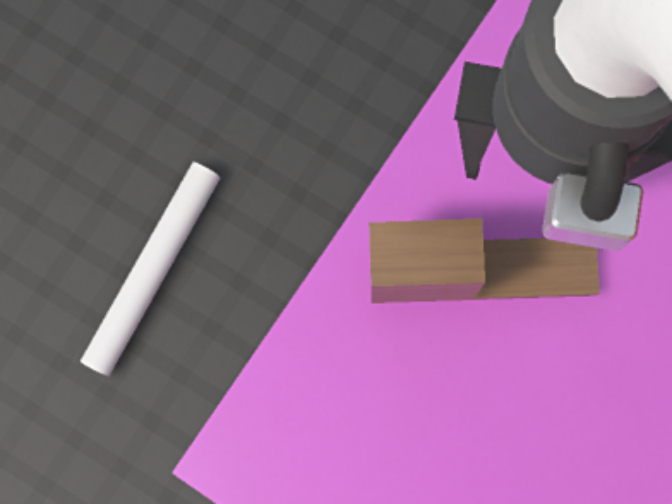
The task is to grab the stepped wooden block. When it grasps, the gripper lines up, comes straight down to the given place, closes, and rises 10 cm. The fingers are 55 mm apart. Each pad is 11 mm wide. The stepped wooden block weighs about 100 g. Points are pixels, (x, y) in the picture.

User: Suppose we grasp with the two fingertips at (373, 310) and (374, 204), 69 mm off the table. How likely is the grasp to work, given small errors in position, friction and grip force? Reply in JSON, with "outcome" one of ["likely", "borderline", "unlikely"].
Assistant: {"outcome": "likely"}
